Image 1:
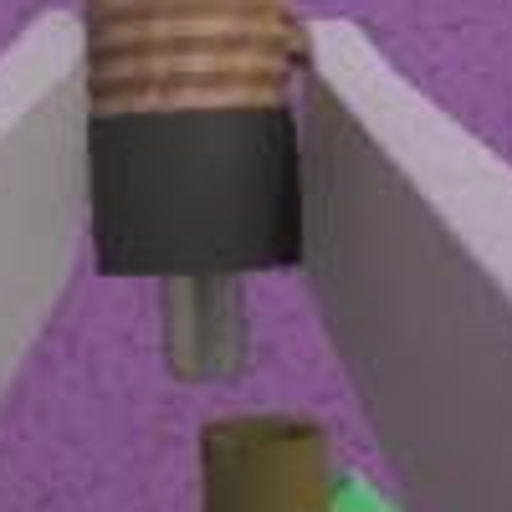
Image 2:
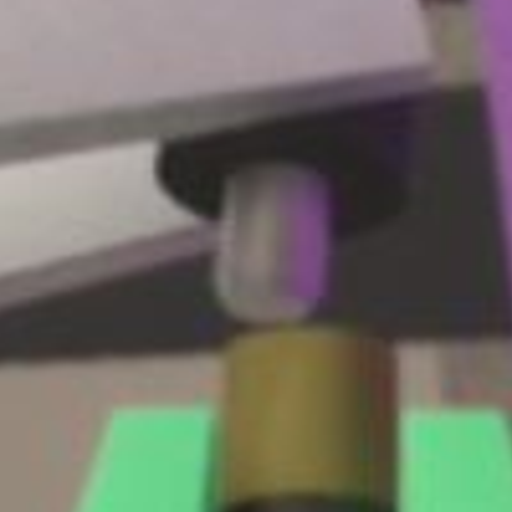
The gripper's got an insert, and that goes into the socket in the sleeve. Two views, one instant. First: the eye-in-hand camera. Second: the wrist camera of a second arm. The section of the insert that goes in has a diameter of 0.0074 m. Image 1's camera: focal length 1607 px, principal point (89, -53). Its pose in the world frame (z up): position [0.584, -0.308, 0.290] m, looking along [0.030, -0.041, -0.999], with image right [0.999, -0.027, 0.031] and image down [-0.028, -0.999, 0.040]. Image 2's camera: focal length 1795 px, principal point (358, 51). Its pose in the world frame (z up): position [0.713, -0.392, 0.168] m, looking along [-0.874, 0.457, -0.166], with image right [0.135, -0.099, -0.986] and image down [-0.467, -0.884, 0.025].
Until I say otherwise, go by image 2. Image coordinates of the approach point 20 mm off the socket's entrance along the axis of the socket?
(316, 81)
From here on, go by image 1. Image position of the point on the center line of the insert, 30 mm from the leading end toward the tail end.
(184, 29)
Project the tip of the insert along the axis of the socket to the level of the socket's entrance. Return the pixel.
(209, 439)
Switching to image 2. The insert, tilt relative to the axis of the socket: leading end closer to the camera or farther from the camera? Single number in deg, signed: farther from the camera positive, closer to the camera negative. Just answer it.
-2
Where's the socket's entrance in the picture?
(311, 356)
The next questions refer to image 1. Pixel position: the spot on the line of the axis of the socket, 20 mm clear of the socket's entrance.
(256, 197)
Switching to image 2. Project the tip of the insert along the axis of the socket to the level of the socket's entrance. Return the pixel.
(263, 378)
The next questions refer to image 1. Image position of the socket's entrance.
(264, 429)
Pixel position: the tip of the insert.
(207, 379)
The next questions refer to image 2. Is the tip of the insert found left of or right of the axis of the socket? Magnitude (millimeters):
Left, 3.1 mm
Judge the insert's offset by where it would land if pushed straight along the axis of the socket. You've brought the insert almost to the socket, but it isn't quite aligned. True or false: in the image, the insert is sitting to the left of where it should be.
True
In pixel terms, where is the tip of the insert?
(265, 307)
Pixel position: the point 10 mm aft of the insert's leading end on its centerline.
(282, 176)
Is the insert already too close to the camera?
No
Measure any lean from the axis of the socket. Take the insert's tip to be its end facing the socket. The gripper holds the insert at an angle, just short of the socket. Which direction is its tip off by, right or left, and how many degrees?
Left, 5 degrees
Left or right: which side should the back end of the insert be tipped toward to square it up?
Left
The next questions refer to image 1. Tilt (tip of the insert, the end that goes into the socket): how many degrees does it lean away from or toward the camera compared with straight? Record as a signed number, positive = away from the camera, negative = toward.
-5°
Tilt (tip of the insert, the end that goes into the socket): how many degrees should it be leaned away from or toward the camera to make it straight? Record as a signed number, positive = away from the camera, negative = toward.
5°
